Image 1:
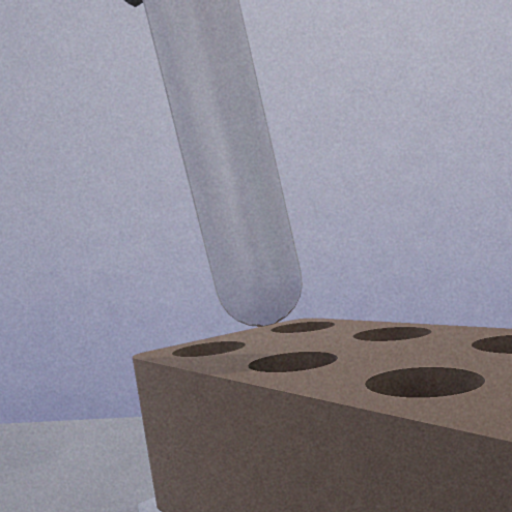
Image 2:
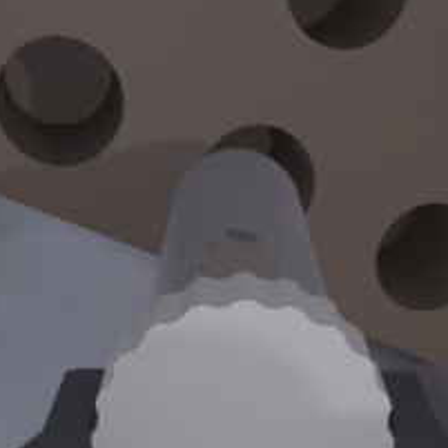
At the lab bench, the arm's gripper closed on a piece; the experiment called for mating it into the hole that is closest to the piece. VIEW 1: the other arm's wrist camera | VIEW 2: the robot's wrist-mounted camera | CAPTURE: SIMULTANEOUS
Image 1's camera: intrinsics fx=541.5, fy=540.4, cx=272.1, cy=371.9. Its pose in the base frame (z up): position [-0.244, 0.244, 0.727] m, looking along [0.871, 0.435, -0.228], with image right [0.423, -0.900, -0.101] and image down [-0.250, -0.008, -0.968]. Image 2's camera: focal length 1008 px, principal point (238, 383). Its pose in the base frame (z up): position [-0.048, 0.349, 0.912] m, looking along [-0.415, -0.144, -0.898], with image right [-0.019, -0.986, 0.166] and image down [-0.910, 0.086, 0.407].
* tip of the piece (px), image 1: (268, 324)
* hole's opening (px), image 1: (292, 361)
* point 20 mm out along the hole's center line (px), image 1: (286, 294)
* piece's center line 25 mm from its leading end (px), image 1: (248, 241)
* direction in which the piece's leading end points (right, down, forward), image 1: [0.23, 0.96, 0.14]
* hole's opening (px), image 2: (256, 185)
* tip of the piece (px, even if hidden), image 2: (236, 199)
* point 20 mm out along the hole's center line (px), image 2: (274, 207)
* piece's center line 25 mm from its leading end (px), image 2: (236, 229)
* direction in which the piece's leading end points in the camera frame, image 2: [-0.01, -0.40, 0.92]
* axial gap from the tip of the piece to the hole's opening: 11 mm
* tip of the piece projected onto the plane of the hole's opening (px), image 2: (227, 187)
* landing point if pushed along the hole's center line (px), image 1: (272, 361)
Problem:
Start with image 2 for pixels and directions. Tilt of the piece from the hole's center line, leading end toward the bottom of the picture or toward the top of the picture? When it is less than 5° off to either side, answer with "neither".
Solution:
neither
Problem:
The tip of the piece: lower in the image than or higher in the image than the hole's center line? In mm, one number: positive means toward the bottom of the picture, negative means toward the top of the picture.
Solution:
0
